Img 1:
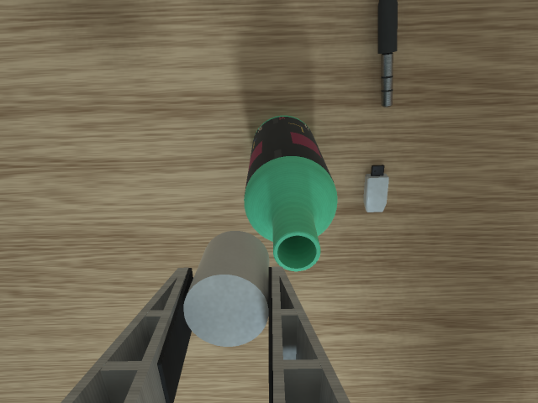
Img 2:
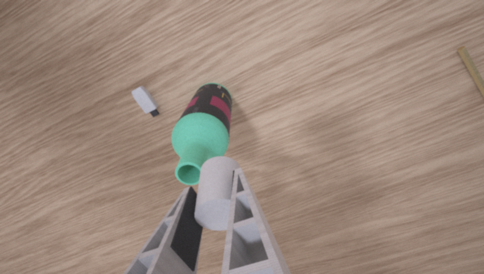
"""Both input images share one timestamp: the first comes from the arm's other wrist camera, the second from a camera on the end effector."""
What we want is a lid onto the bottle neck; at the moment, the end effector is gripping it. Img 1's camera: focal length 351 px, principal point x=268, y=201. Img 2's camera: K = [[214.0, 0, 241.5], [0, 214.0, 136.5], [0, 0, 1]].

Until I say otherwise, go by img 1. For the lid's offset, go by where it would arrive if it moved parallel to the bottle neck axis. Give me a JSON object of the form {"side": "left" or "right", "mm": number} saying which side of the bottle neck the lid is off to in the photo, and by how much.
{"side": "left", "mm": 19}
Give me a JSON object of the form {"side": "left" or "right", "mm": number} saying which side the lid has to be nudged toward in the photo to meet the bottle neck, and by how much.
{"side": "right", "mm": 19}
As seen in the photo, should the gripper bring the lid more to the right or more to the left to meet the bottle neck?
It should bring it more to the right.
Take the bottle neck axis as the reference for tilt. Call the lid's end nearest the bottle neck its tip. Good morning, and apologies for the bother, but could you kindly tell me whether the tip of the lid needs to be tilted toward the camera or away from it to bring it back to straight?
Toward
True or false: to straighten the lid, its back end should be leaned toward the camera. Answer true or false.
false
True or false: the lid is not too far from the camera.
True
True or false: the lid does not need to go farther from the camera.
False
